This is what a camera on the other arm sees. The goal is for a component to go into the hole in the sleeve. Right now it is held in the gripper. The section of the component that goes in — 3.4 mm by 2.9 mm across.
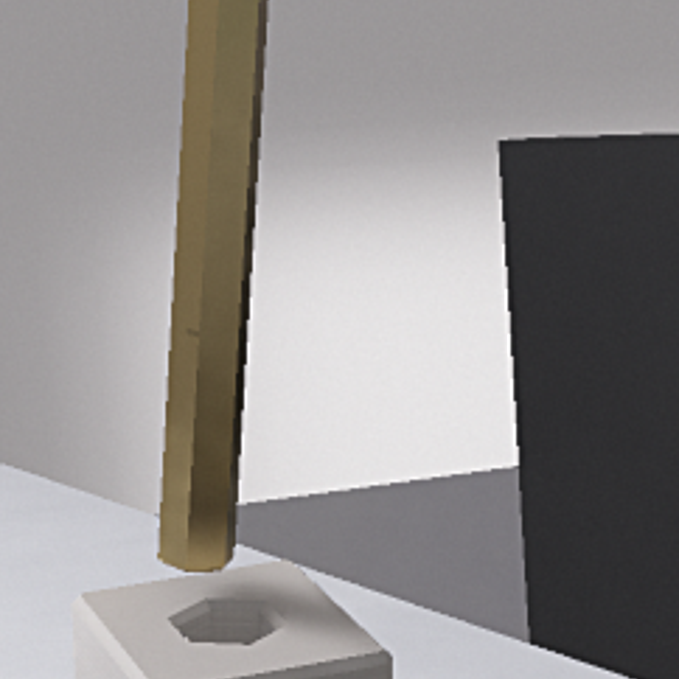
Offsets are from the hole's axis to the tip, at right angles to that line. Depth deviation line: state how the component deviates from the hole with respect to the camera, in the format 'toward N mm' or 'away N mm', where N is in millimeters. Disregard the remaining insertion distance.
away 3.7 mm

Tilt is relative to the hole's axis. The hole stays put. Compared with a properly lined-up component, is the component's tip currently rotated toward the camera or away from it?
The tip is rotated 4° toward the camera.

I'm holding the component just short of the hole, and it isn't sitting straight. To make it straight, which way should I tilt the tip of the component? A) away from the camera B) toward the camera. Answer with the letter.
A

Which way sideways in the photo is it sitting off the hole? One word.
left

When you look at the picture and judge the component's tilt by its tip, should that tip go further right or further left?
The tip should go further right.
